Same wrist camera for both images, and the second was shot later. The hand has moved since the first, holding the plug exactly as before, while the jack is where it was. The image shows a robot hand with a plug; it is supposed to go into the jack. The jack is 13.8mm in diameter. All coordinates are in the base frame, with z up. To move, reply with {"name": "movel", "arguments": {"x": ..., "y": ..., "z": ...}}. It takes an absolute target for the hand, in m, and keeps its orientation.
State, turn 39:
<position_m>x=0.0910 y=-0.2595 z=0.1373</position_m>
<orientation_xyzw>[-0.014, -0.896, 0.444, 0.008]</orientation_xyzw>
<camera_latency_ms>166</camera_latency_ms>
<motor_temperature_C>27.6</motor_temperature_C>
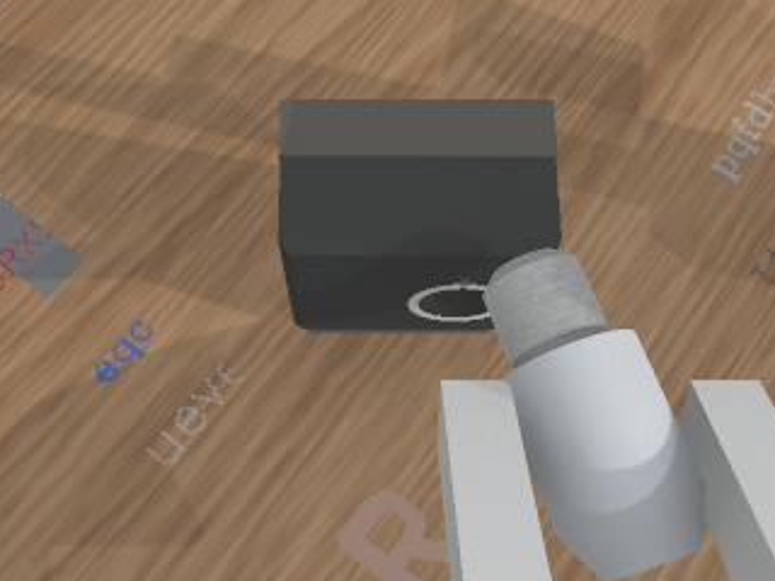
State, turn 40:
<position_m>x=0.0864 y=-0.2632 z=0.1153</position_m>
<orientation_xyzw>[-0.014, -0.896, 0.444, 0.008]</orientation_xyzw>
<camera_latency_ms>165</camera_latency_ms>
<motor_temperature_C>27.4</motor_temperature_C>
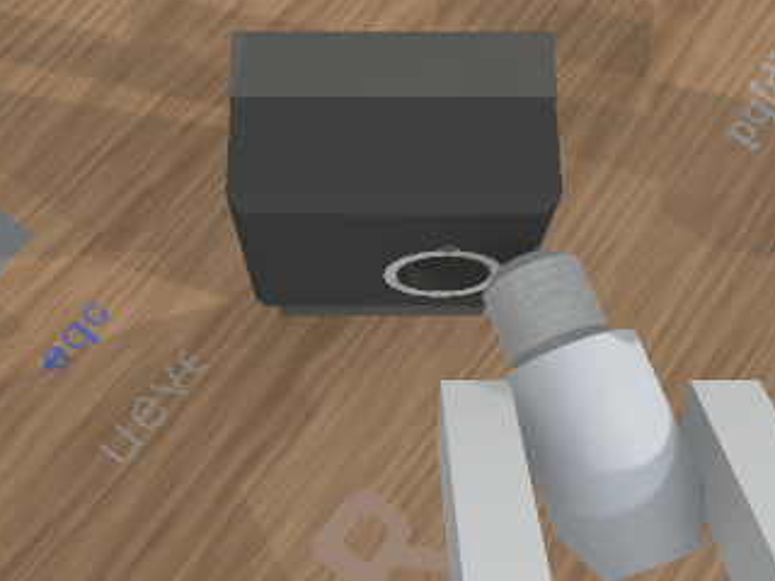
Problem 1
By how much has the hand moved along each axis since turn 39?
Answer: x=-0.0046 y=-0.0037 z=-0.0220
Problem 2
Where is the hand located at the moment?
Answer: x=0.0864 y=-0.2632 z=0.1153
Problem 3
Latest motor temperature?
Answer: 27.4 C
